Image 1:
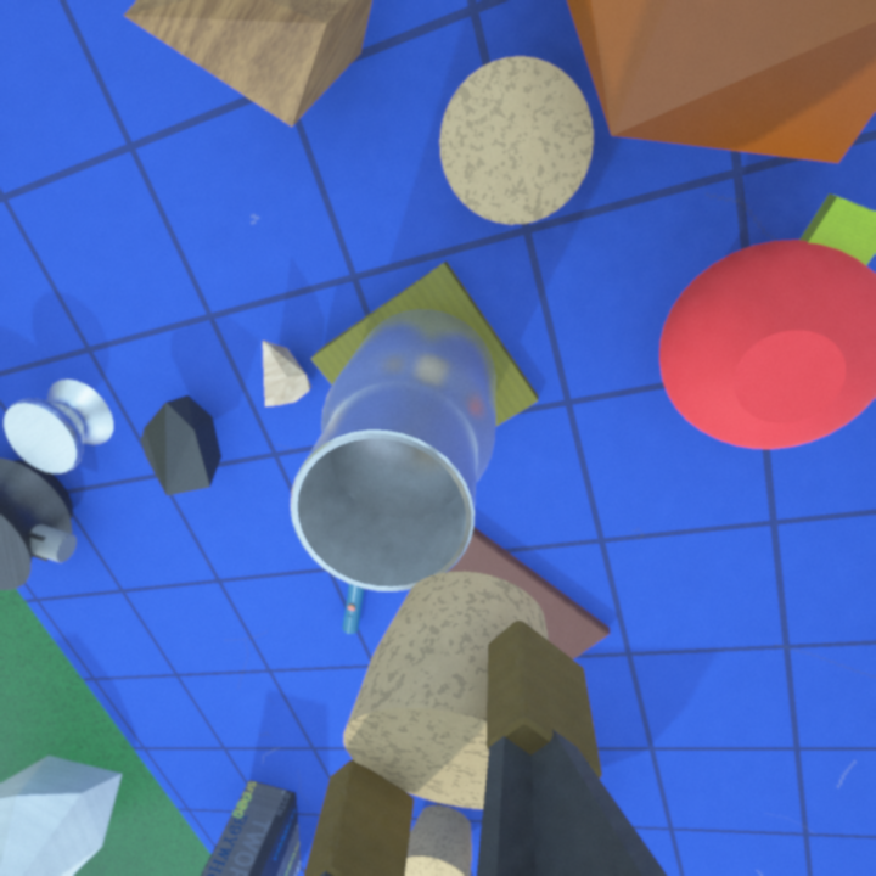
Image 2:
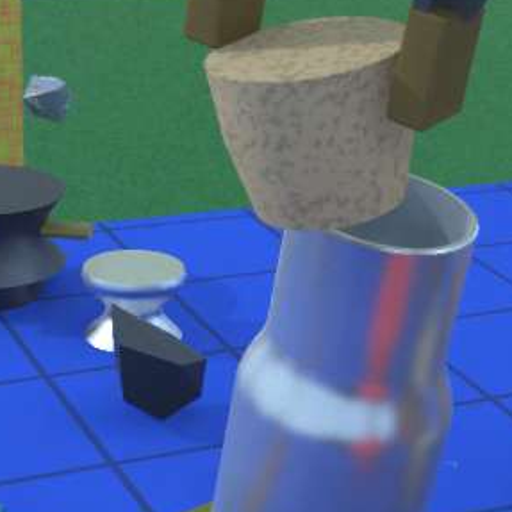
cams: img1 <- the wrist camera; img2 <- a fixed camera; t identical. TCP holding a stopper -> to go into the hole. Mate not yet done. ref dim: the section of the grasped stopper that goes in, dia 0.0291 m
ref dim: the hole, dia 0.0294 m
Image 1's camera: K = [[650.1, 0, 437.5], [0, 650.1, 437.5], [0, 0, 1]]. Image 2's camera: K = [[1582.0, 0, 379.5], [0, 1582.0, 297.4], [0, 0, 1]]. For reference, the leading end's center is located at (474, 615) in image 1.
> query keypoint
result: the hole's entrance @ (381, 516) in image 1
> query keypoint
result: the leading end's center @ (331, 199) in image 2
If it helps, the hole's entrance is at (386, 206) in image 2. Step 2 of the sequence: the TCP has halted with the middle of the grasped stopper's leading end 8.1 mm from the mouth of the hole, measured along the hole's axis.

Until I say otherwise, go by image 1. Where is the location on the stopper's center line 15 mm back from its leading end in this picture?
(460, 700)
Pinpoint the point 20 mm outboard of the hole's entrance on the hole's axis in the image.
(358, 586)
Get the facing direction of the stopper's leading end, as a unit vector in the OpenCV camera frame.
[0.18, -0.65, 0.74]
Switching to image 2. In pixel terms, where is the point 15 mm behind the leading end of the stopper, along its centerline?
(316, 107)
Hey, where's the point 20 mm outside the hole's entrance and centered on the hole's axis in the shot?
(410, 96)
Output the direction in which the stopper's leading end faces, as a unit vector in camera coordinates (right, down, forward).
[0.13, 0.89, 0.43]
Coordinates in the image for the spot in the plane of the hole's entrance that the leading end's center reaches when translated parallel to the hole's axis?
(321, 246)
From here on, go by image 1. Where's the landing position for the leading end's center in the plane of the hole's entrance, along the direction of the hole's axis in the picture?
(475, 586)
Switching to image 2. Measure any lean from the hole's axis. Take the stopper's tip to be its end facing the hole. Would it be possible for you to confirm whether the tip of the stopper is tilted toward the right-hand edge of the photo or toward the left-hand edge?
It is tilted toward the right-hand edge.
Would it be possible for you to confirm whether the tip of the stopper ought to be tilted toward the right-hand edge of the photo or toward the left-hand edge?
It ought to be tilted toward the left-hand edge.
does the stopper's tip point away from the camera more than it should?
no
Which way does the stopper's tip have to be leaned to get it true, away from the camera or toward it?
Away
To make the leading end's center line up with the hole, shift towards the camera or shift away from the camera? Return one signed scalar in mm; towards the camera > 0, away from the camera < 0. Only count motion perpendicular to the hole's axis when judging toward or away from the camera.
-19.5
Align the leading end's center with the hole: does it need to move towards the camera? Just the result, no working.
no
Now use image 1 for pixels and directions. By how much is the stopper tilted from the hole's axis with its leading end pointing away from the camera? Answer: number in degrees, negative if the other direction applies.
-18.5
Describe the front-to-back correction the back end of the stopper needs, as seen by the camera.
Leaning toward the camera
